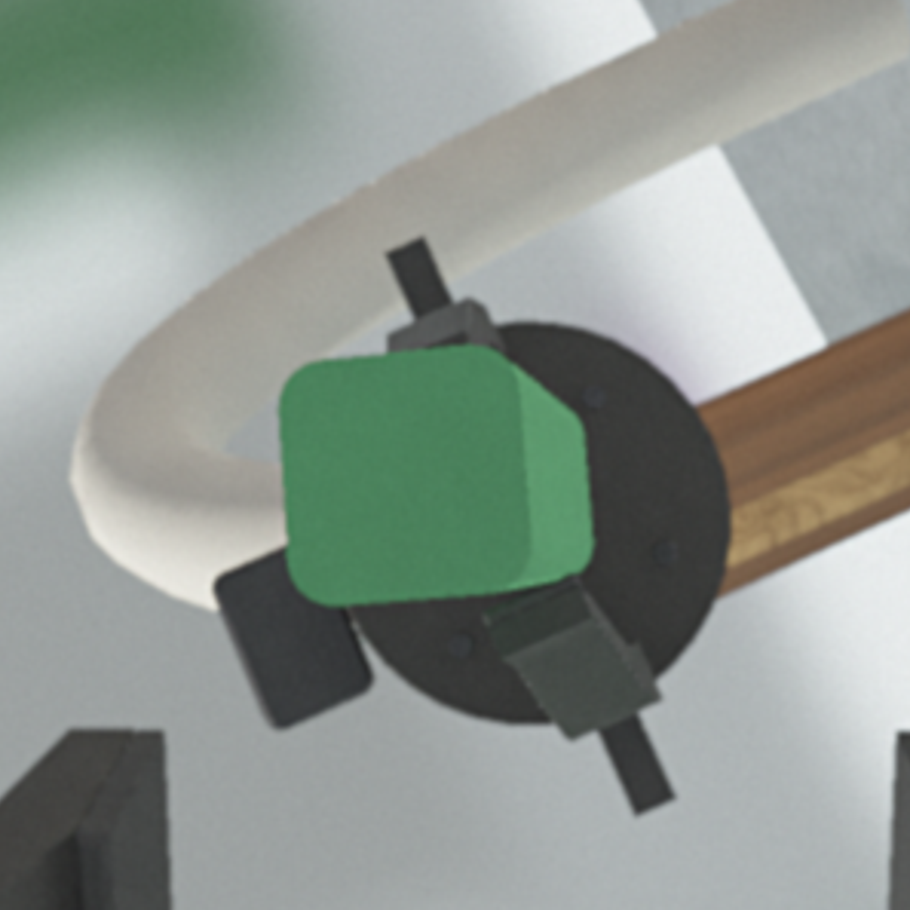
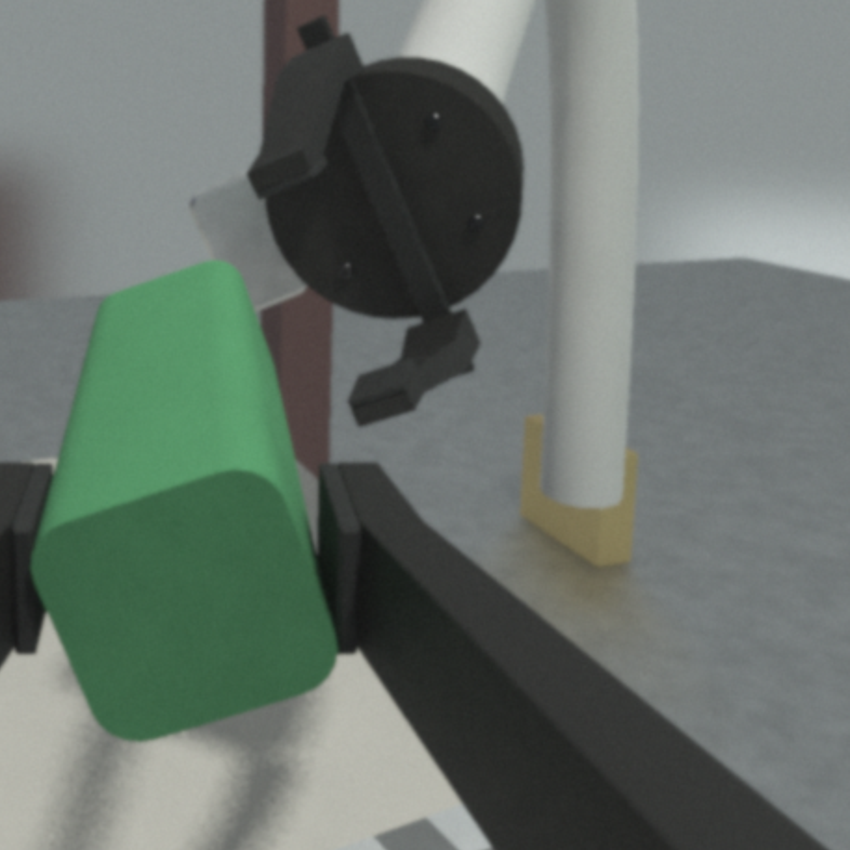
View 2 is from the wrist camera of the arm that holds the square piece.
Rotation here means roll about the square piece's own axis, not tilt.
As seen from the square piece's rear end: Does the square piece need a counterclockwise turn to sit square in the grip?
No
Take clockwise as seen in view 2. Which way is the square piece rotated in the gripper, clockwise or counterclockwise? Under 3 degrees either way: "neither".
Counterclockwise
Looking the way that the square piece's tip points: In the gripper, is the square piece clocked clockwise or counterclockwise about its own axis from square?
Counterclockwise
